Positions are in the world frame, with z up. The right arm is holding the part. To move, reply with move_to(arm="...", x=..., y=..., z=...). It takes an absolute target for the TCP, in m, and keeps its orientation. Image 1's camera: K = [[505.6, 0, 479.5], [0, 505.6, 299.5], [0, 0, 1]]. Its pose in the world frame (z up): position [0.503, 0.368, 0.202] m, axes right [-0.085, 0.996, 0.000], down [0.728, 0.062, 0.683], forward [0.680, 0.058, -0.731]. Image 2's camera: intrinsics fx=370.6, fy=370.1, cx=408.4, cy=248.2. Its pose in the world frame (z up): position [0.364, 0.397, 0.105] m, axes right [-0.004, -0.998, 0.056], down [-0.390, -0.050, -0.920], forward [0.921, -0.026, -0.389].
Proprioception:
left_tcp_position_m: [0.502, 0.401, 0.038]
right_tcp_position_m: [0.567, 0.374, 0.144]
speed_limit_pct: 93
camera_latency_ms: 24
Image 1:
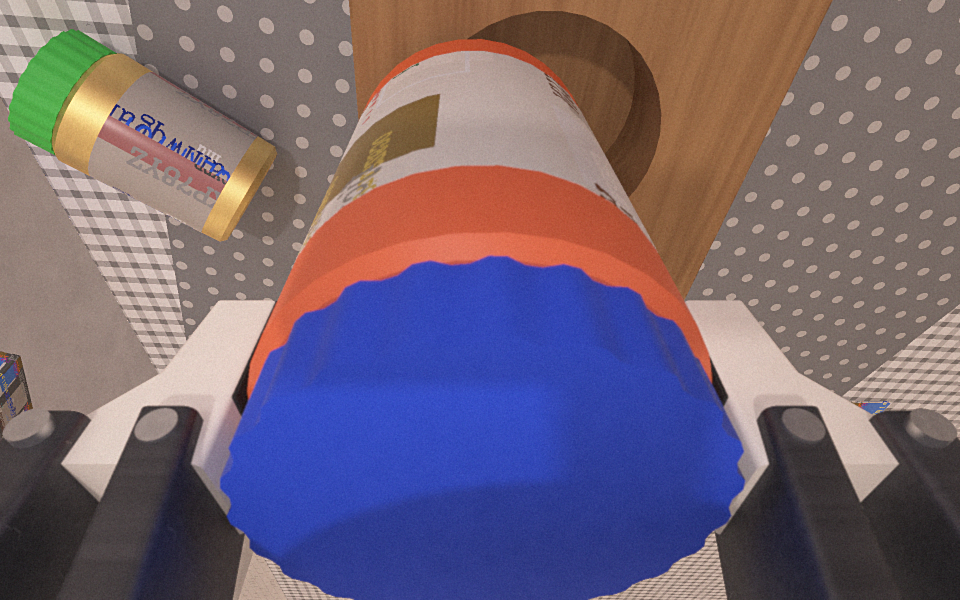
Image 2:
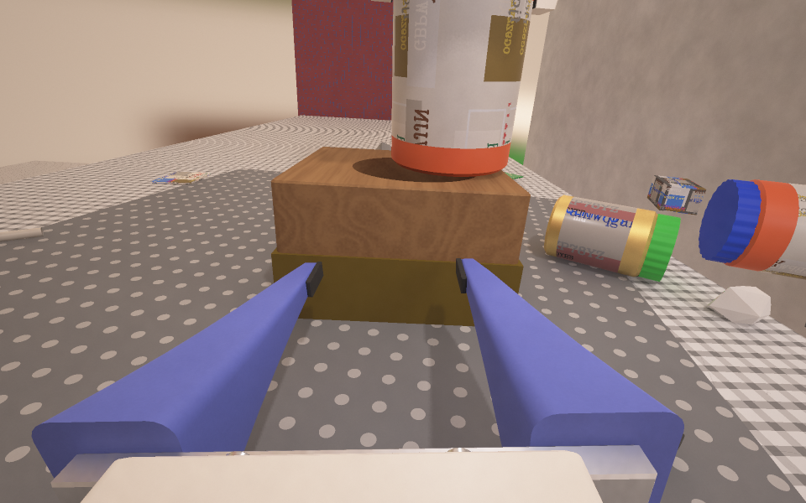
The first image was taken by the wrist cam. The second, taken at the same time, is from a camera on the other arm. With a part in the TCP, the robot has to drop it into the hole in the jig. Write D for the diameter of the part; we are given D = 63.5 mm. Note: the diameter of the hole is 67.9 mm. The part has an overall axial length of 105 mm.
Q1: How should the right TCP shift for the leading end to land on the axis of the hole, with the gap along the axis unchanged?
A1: move_to(arm="right", x=0.562, y=0.392, z=0.144)
